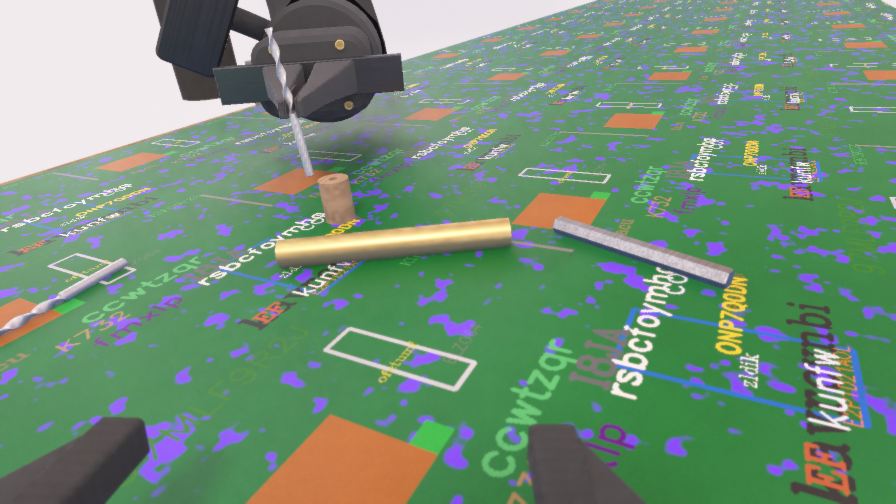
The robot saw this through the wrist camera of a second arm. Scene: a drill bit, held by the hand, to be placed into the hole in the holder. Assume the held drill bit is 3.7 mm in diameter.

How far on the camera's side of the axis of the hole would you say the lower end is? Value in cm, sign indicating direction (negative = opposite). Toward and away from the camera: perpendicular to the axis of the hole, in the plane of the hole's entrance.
-0.64
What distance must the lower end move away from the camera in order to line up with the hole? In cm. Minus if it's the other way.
-0.64
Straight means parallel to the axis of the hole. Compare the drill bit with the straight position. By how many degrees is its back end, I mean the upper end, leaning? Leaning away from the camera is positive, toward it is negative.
+5°
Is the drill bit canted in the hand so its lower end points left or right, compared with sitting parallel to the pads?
Right
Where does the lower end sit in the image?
(310, 175)
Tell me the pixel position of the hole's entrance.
(332, 178)
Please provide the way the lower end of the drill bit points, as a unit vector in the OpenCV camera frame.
[0.17, 0.90, 0.40]
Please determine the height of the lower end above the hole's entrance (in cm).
0.10 cm
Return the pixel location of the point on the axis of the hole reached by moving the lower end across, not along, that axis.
(332, 176)
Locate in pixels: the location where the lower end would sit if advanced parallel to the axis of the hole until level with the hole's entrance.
(310, 178)
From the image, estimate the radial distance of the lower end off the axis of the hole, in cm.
1.13 cm
